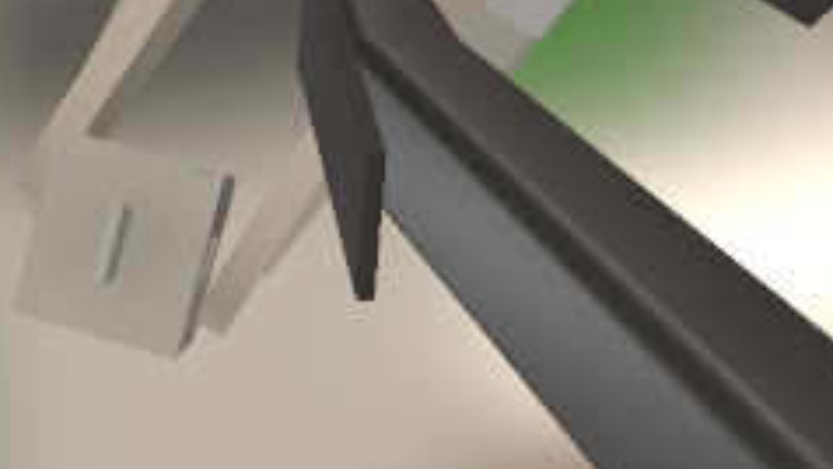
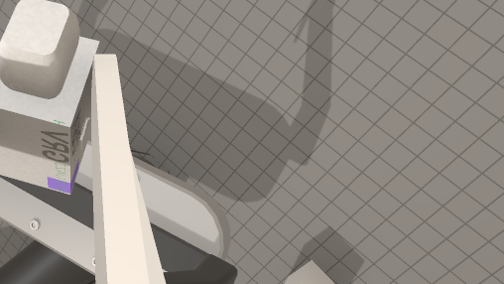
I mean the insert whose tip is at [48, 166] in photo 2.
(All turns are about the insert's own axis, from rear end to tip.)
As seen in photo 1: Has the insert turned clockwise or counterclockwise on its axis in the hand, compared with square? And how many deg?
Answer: 16.8° counterclockwise
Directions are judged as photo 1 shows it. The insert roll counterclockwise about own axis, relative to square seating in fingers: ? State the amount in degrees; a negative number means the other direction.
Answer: 16.8
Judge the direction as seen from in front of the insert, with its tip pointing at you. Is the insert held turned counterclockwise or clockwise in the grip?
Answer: counterclockwise
